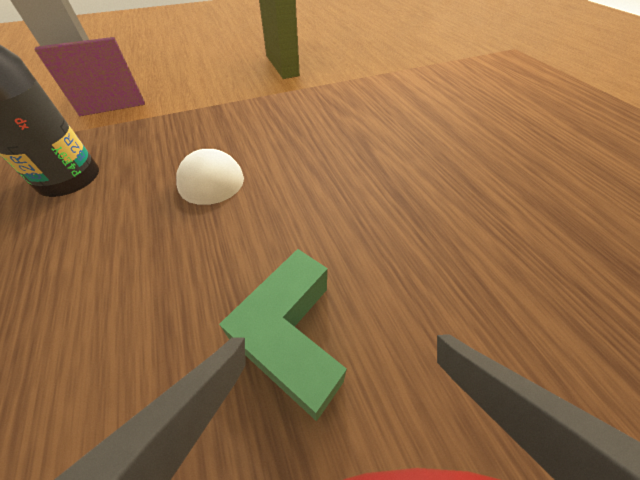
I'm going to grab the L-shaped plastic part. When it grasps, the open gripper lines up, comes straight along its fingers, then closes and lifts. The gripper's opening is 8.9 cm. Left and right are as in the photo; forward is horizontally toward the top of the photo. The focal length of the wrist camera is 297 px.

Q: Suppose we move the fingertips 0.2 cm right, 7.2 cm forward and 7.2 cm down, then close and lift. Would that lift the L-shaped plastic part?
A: No

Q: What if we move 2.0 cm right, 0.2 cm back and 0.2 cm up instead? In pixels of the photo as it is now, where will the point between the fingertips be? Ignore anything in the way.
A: [386, 354]

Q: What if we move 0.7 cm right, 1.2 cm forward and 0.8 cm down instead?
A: [352, 332]

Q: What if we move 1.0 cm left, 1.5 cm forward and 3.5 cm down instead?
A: [319, 344]

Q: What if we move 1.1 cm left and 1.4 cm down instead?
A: [317, 359]

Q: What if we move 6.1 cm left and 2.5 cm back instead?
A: [196, 412]

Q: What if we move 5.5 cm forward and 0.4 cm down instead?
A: [336, 257]
